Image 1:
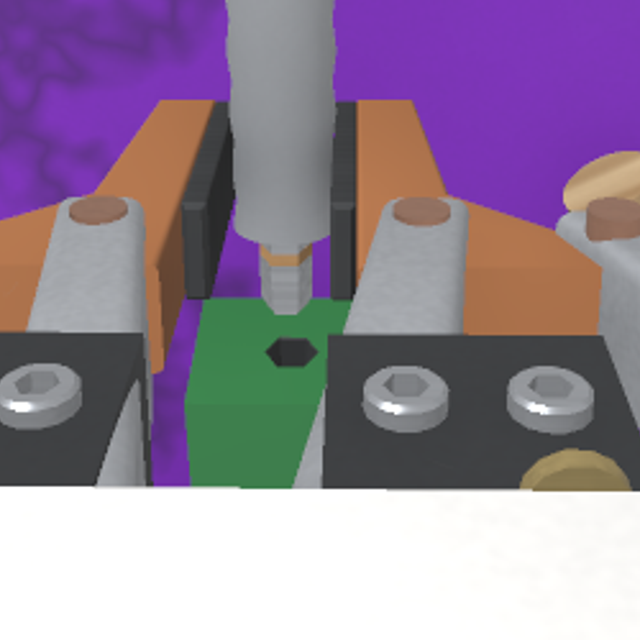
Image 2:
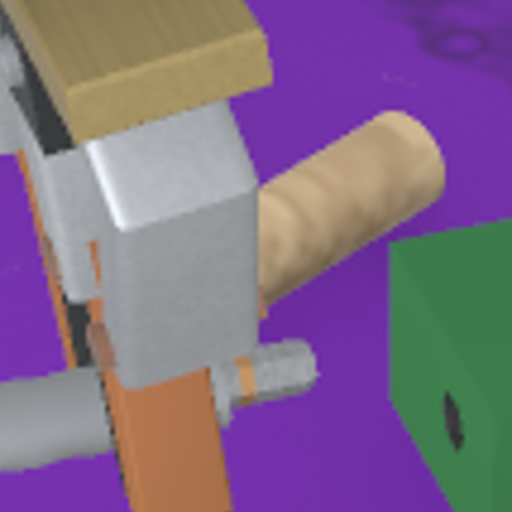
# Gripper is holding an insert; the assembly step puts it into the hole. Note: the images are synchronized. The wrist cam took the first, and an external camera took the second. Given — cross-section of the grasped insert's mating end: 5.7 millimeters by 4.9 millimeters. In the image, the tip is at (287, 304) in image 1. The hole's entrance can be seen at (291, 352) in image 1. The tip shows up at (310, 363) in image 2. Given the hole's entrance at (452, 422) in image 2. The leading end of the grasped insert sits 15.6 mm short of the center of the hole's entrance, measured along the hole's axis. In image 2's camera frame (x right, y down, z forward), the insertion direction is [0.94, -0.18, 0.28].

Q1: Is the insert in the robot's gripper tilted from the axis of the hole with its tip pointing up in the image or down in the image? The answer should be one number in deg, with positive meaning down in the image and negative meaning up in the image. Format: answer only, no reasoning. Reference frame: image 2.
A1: -0.1
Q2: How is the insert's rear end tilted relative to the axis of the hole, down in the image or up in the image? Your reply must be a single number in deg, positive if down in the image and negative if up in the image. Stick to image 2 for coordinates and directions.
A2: 0.1
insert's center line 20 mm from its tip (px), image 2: (124, 402)
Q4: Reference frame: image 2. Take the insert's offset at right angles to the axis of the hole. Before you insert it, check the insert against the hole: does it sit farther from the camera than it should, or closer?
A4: Closer
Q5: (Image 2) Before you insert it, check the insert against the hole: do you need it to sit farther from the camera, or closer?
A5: Farther
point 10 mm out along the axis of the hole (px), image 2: (363, 441)
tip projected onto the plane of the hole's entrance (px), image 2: (453, 334)
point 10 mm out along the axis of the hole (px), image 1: (290, 286)
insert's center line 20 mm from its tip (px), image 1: (283, 145)
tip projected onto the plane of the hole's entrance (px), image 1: (290, 413)
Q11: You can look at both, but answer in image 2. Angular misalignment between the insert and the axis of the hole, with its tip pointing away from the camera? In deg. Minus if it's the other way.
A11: -0.4
